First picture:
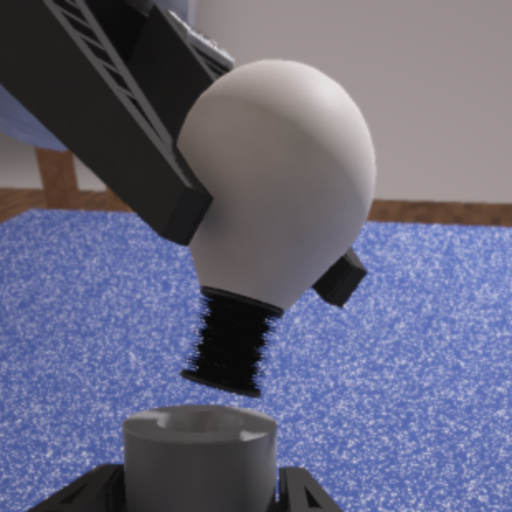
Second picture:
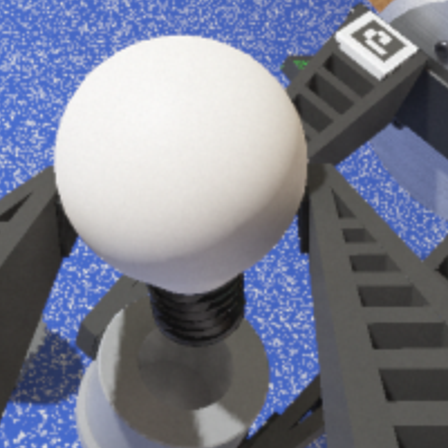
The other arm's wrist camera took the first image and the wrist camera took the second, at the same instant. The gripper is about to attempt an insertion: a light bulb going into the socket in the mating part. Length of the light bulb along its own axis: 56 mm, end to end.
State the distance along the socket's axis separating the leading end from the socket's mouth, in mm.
8.2
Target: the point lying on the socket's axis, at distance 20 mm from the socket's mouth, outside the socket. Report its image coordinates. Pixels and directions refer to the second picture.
(211, 310)
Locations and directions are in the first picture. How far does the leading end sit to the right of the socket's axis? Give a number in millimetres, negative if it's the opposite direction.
3.9
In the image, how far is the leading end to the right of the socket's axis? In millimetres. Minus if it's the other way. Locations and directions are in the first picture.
3.9
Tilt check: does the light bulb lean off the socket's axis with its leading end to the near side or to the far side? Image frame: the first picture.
Near side
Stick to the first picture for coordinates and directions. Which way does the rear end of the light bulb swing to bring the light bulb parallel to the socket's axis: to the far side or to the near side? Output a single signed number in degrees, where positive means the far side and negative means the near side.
-7
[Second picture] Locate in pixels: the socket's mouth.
(186, 363)
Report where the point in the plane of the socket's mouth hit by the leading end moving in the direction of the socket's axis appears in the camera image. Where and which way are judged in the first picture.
(220, 428)
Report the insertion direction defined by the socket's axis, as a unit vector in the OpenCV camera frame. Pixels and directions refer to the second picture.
[-0.28, 0.58, 0.77]
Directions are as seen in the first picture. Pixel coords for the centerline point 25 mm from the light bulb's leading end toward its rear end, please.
(254, 255)
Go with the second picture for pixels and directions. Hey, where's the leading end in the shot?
(199, 308)
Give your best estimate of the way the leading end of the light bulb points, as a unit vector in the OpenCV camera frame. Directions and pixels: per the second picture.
[0.00, 0.65, 0.76]
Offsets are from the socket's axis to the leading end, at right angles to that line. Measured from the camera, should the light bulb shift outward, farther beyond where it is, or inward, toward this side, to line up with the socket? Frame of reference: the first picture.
Outward
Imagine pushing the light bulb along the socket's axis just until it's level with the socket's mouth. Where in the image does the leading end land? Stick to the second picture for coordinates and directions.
(189, 329)
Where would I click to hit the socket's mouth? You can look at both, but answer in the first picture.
(200, 421)
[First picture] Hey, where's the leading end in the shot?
(220, 387)
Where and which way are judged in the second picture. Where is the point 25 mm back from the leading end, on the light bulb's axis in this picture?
(189, 220)
